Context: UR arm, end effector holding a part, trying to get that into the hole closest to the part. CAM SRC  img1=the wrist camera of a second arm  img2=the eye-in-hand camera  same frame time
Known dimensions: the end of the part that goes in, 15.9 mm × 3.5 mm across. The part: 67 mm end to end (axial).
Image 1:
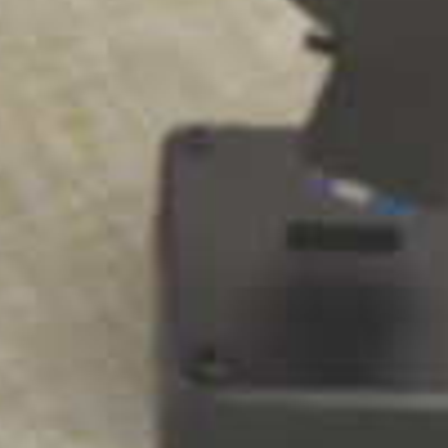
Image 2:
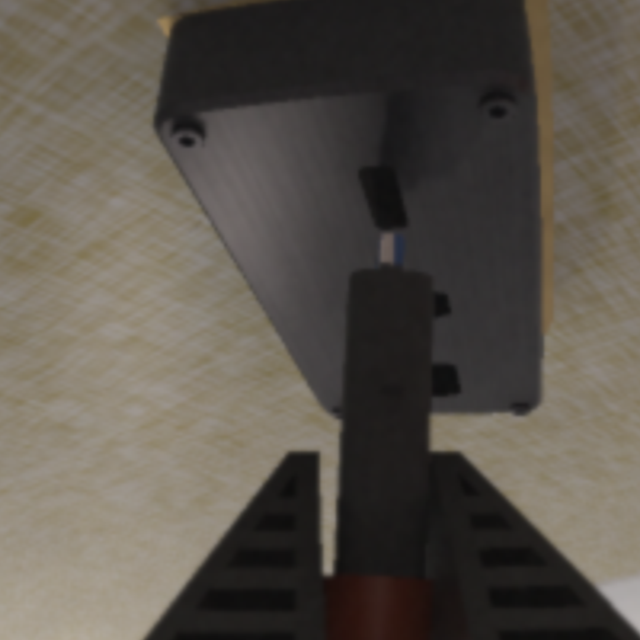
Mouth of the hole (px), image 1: (342, 237)
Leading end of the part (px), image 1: (364, 195)
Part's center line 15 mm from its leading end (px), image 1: (397, 127)
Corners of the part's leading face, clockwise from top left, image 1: (318, 170), (412, 203), (410, 219), (314, 186)
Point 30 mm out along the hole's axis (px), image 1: (375, 95)
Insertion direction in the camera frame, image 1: [-0.02, 0.70, 0.71]
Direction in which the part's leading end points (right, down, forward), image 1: [-0.18, 0.66, 0.73]
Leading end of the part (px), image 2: (388, 252)
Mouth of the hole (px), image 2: (384, 199)
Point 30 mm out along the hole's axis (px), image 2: (380, 370)
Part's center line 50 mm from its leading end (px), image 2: (376, 577)
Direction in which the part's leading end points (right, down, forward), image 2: [0.06, -0.99, 0.10]
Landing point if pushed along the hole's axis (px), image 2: (389, 205)
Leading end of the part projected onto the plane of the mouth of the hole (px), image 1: (354, 235)
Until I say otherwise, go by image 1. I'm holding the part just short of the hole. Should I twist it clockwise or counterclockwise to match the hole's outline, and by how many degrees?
Counterclockwise, 13.7 degrees.
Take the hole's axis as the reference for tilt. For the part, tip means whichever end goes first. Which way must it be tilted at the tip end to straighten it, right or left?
right
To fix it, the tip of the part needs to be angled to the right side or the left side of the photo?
It needs to be angled to the right side.
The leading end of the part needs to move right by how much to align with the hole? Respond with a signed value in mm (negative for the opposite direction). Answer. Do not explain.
-1.6
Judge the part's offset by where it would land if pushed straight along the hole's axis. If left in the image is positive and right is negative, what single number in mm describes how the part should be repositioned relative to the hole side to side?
+1.6 mm
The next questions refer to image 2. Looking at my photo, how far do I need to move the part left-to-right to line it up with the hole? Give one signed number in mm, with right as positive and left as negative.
-0.8 mm
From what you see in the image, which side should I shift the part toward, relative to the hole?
The left
